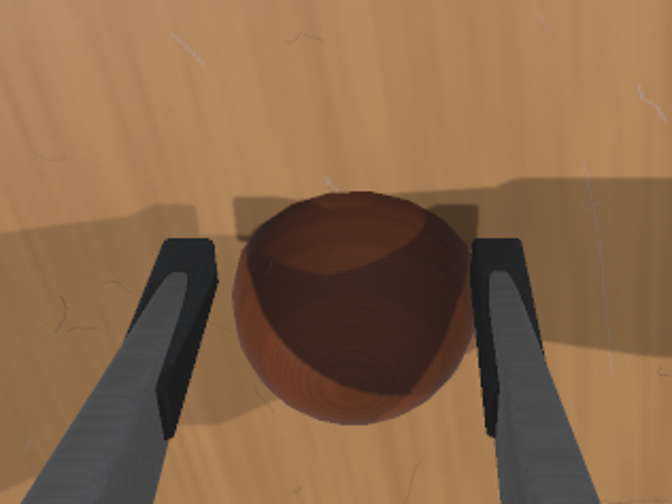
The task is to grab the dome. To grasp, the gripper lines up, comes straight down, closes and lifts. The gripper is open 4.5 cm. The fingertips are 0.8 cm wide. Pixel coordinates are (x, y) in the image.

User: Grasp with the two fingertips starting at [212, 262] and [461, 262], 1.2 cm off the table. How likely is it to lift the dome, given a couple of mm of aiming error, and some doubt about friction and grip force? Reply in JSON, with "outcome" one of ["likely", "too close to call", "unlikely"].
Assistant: {"outcome": "unlikely"}
